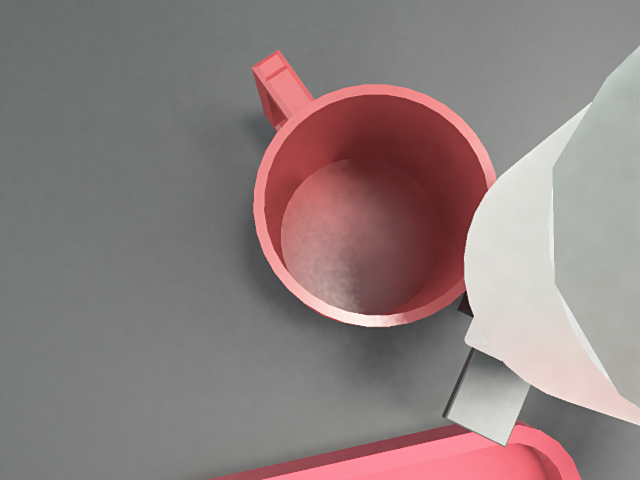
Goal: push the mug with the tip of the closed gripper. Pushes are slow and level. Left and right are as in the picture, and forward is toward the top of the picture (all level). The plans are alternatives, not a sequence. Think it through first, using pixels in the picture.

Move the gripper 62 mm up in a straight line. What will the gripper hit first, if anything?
Path of the gripper's tip: (485, 290) to (534, 281)
Height above the table: 16 mm to 77 mm
Nothing is in the way.
Answer: Nothing

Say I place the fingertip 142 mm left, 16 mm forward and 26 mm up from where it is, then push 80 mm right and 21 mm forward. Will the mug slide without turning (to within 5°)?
Center of mass: (357, 213)
Path: (146, 247) to (346, 196)
Looking along the push, its line passes 7 mm left of the center of mass.
Pushing on the left turns it clockwise.
Answer: No.

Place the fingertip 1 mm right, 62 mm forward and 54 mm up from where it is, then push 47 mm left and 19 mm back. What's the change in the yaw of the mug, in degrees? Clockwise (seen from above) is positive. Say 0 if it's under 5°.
Center of mass: (357, 213)
Path: (520, 111) to (391, 162)
Looking along the push, its line passes 8 mm right of the center of mass.
Pushing on the right turns it counterclockwise.
Answer: -15
